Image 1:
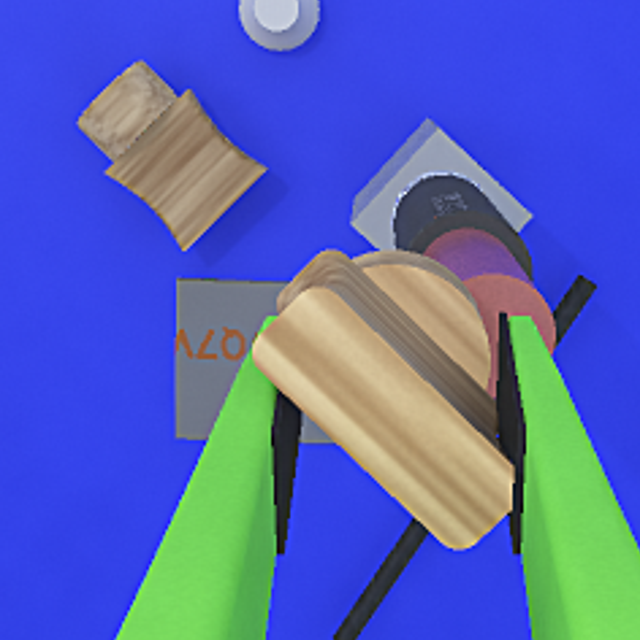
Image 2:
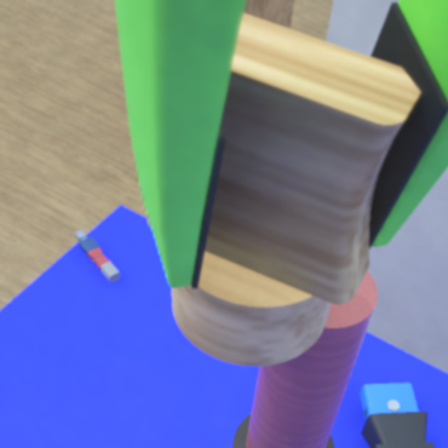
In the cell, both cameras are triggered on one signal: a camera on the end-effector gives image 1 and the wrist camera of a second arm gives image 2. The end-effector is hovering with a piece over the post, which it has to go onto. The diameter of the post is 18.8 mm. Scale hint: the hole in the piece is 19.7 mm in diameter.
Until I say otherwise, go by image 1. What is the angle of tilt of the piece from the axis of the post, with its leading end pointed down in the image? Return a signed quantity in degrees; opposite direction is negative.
0
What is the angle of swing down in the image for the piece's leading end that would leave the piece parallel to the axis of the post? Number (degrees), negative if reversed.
0
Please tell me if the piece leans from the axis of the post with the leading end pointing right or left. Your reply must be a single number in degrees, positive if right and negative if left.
1
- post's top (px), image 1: [492, 336]
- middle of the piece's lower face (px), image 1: [392, 340]
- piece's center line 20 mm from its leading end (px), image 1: [391, 369]
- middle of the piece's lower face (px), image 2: [250, 303]
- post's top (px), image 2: [326, 287]
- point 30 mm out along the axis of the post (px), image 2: [361, 153]
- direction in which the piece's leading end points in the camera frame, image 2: [-0.11, 0.61, 0.78]
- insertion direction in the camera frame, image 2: [-0.12, 0.62, 0.78]
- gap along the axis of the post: 0.4 mm
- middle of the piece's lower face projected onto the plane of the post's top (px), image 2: [250, 304]
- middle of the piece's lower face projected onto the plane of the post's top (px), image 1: [392, 340]
